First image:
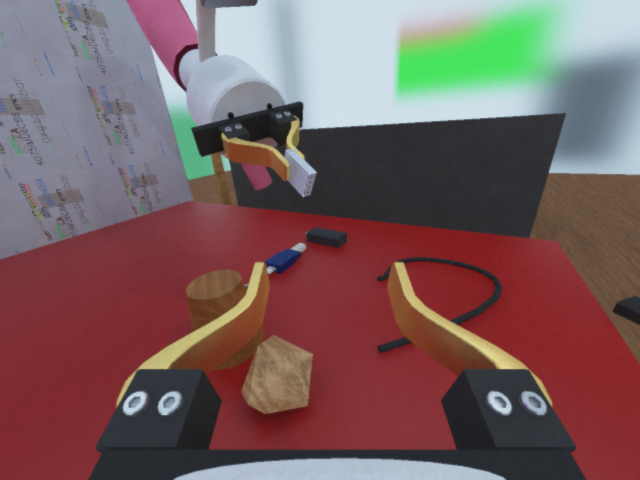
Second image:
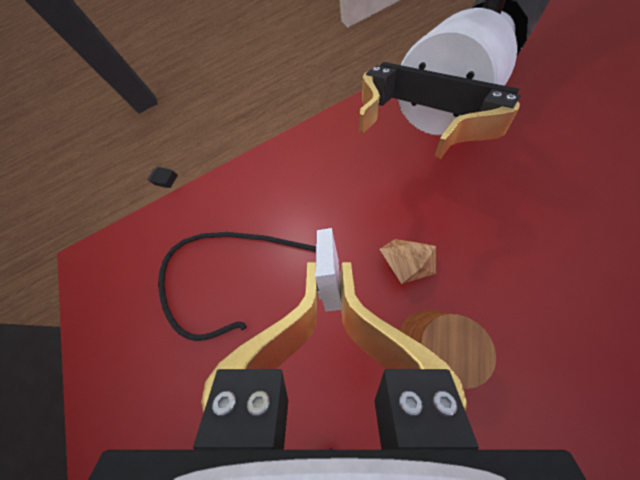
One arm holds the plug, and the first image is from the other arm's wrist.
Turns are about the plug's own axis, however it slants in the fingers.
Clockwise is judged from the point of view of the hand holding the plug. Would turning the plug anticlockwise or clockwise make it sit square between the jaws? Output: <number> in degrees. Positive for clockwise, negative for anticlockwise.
11
